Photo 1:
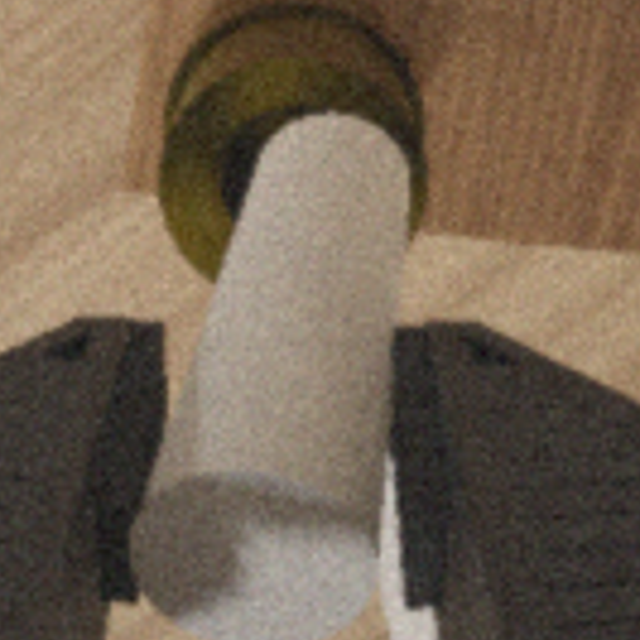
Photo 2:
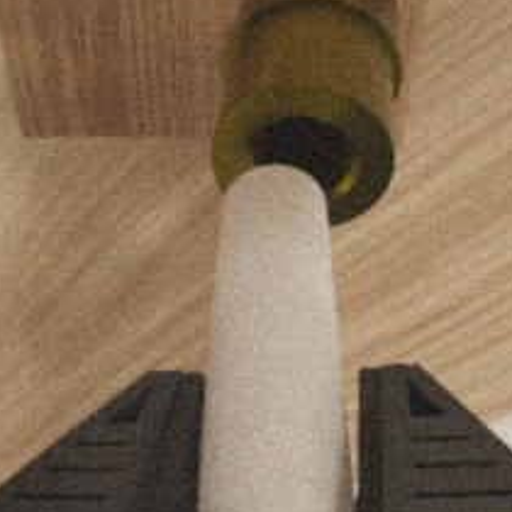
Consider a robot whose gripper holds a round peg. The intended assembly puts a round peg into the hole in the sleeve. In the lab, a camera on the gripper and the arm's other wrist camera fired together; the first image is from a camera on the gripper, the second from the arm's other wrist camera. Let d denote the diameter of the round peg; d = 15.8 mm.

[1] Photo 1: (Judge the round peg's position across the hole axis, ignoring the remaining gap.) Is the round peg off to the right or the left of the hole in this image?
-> The right
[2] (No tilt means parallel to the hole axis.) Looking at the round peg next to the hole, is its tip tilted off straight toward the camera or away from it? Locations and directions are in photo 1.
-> Its tip is tilted off toward the camera.
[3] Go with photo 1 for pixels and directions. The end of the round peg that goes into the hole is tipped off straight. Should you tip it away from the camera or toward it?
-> away
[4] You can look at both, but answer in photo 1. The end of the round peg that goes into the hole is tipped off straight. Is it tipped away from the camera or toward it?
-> toward
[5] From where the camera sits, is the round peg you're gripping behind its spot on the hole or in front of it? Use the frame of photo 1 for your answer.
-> In front
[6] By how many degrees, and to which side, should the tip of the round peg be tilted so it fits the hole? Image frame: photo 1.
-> 6° to the left
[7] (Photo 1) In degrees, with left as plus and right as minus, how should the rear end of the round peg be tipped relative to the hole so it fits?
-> -6°
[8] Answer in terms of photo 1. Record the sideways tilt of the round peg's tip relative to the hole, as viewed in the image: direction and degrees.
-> Right, 6°
